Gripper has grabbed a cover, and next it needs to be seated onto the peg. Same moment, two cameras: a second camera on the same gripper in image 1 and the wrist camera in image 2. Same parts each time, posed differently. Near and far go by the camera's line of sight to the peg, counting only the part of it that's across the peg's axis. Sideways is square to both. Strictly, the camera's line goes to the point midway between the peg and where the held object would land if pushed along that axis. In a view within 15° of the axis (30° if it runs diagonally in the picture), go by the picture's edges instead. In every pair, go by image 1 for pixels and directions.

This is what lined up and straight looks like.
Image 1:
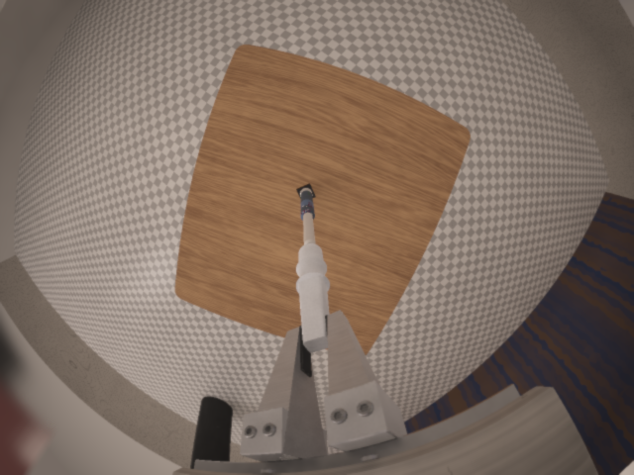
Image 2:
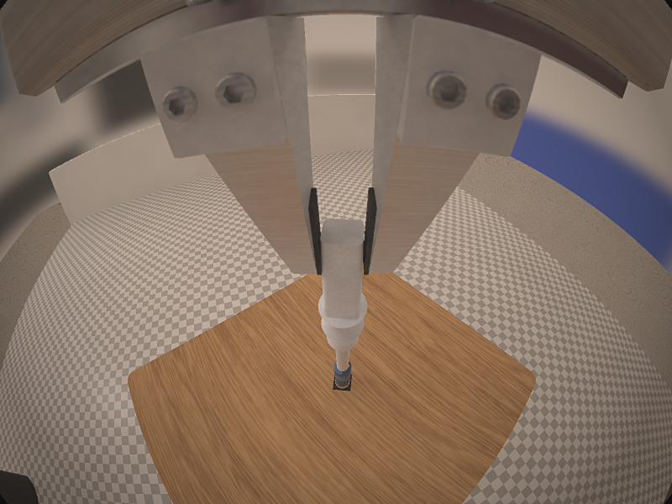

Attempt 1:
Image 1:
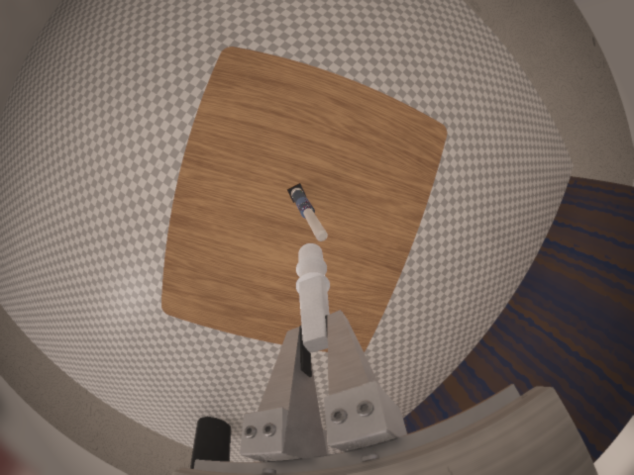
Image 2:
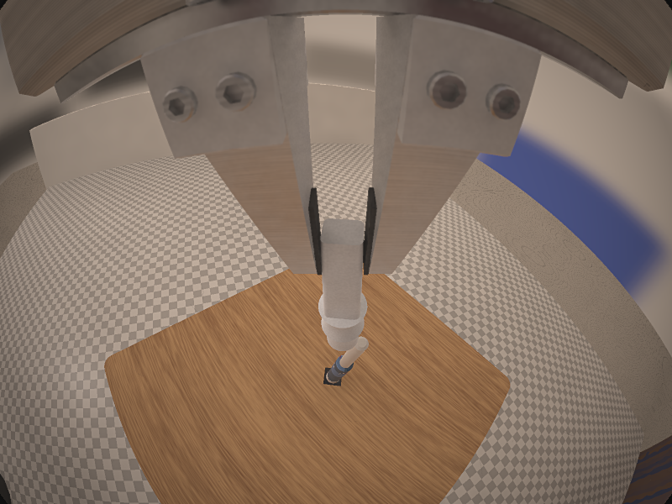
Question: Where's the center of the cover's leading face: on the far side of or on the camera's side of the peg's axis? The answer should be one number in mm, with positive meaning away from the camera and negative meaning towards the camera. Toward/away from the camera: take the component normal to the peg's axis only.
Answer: 1.6

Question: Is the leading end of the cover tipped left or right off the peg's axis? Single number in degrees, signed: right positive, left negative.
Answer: 10

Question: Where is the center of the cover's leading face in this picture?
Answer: [310, 253]

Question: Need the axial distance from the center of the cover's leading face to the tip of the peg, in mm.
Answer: 11.2

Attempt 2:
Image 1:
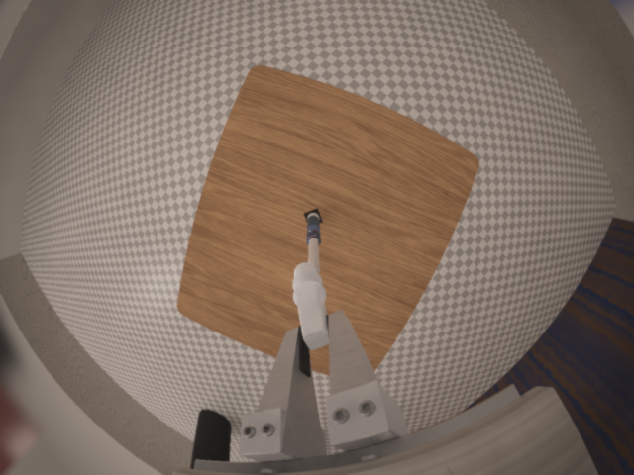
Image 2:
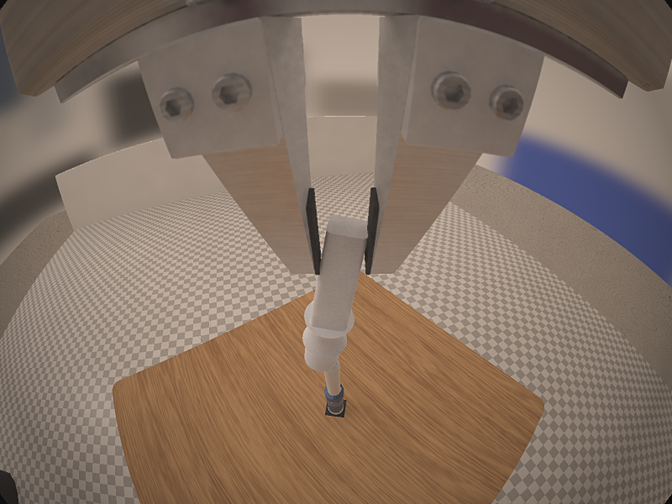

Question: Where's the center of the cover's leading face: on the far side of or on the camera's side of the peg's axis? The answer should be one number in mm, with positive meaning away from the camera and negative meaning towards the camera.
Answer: 0.0

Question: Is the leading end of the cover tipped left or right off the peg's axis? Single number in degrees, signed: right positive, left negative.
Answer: -5

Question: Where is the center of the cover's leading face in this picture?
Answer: [305, 273]

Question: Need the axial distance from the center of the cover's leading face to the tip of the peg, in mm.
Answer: 1.5

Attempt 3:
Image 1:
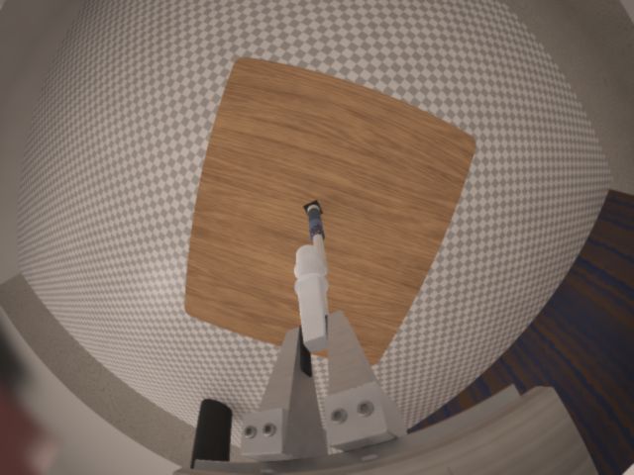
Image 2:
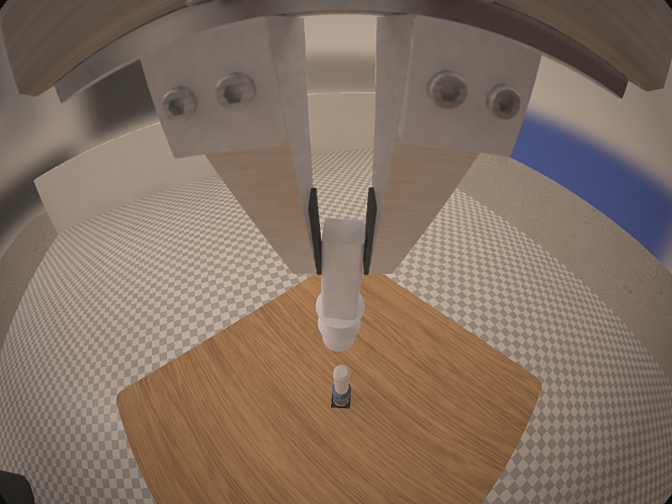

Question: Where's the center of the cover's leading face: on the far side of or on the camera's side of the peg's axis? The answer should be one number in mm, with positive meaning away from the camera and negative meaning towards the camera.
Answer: -16.9

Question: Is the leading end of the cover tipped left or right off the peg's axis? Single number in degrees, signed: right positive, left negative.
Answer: -1

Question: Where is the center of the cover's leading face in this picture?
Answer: [307, 255]

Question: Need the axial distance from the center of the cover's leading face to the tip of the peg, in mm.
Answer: 0.4

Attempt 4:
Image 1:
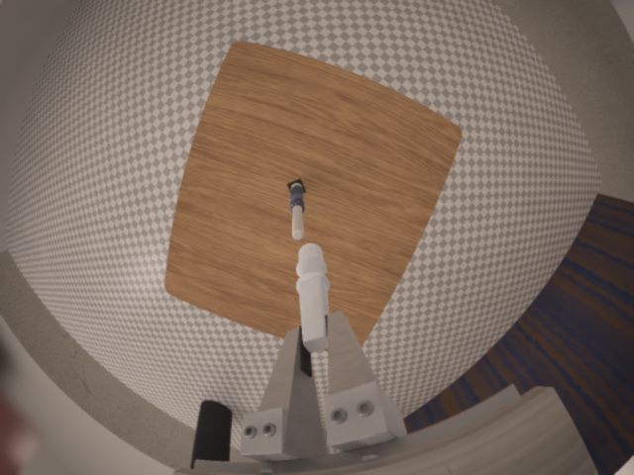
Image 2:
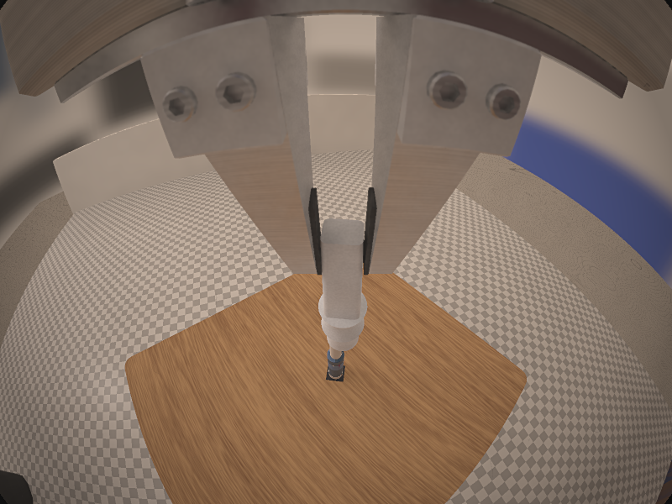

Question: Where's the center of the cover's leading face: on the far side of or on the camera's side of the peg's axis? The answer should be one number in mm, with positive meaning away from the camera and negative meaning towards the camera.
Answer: 7.6

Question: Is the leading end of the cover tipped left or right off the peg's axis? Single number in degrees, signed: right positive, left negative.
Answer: 1

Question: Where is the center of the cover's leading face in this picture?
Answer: [310, 253]

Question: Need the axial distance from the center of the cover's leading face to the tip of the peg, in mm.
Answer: 13.5
